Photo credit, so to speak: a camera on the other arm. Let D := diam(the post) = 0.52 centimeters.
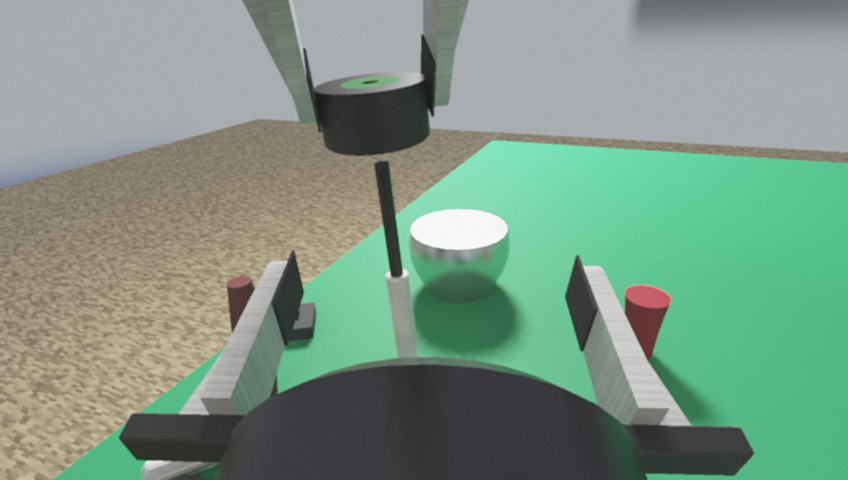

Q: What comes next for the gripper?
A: Shift the held part 5.8 mm to the near side. Then guide it straight on.
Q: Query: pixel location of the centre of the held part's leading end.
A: [377, 139]
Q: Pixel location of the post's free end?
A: [381, 163]
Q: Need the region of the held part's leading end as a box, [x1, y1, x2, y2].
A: [325, 124, 430, 156]
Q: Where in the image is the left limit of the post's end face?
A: [373, 164]
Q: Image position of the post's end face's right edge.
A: [389, 162]
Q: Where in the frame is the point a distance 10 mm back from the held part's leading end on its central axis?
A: [373, 109]
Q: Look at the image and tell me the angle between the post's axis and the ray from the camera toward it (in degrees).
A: 71
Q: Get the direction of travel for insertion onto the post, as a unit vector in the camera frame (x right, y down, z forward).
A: [0.09, 0.87, 0.48]
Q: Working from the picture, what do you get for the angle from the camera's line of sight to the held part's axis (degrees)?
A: 74
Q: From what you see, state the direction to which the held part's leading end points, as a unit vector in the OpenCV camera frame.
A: [0.09, 0.87, 0.48]
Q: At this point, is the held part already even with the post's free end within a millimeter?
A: No
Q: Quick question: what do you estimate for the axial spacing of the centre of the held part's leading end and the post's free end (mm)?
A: 6.7
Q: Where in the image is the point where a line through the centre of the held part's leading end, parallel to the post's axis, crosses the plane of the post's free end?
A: [380, 158]
